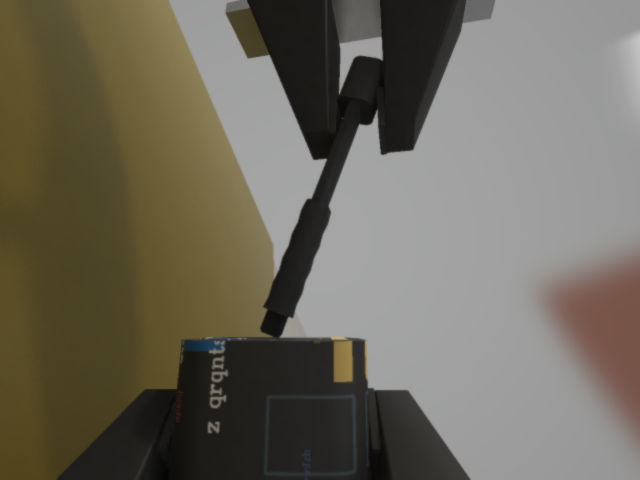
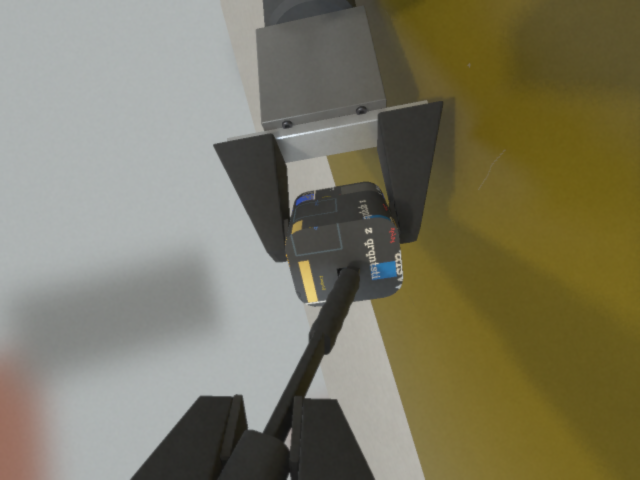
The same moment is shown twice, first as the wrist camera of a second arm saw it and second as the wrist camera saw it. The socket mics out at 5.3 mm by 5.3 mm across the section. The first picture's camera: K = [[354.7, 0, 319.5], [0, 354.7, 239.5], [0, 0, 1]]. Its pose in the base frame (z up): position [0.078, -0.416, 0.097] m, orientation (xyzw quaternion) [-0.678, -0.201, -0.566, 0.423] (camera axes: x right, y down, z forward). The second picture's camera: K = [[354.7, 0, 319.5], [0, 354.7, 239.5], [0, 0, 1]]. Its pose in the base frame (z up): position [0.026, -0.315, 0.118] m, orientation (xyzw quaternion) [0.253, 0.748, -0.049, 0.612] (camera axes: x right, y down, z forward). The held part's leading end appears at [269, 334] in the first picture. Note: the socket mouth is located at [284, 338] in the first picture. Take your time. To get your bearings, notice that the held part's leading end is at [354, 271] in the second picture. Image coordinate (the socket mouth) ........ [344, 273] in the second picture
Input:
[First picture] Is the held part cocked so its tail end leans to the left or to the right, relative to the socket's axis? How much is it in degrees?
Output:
Right, 20 degrees

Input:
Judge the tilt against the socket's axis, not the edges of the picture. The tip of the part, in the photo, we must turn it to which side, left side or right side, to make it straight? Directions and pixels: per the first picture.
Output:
right

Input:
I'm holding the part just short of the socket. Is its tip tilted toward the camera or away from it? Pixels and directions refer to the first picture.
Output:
Away from the camera.

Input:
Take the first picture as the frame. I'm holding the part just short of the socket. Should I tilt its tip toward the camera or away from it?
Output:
Toward the camera.

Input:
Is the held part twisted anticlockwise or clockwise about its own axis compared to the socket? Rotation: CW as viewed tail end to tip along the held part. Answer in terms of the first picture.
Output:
Clockwise

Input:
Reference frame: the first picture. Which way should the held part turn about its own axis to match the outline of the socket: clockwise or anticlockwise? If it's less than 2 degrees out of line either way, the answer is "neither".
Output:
Anticlockwise

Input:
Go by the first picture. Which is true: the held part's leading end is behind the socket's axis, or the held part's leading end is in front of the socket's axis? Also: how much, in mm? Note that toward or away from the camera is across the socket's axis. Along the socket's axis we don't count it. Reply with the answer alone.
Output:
In front, 0.5 mm

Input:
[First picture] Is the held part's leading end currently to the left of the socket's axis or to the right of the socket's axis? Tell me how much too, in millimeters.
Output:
Left, 4.0 mm

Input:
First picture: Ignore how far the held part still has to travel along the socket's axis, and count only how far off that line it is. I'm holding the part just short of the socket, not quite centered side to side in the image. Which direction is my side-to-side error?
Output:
Leftward.

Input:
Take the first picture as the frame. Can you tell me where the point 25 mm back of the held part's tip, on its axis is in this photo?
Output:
[303, 247]

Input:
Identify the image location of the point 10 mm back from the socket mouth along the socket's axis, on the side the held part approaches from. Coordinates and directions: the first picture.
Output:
[285, 300]

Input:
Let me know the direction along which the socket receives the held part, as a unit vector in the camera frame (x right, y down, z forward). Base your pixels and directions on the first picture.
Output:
[0.00, 0.97, -0.25]

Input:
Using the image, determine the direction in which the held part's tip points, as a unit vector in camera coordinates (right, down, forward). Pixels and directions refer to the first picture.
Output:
[-0.34, 0.91, -0.22]

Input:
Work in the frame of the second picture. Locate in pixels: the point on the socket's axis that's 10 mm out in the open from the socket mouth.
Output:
[345, 288]

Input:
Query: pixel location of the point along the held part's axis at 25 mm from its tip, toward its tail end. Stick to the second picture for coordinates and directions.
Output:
[333, 314]

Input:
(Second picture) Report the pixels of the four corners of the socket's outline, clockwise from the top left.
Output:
[336, 268], [350, 266], [351, 277], [338, 279]

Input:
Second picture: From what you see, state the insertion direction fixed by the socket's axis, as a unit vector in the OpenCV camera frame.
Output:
[0.01, -0.47, 0.88]

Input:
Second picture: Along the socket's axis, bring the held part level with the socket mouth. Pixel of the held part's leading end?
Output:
[353, 269]

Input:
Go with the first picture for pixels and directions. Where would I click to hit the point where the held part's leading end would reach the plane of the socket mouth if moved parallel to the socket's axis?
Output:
[269, 338]
